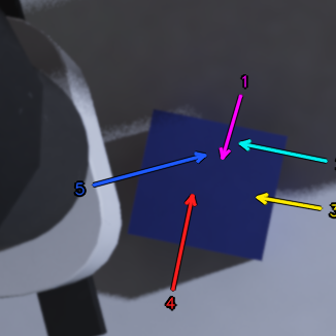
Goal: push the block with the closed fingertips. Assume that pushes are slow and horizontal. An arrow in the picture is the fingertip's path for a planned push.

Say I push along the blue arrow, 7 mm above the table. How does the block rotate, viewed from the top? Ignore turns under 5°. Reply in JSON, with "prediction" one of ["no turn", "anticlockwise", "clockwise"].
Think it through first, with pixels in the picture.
The push goes from (93, 184) to (204, 155).
In the picture, it goes mostly right.
The center of mass is at (210, 188).
The push's line passes above the center of mass.
Pushing right, above the center of mass, turns it clockwise.
Answer: {"prediction": "clockwise"}
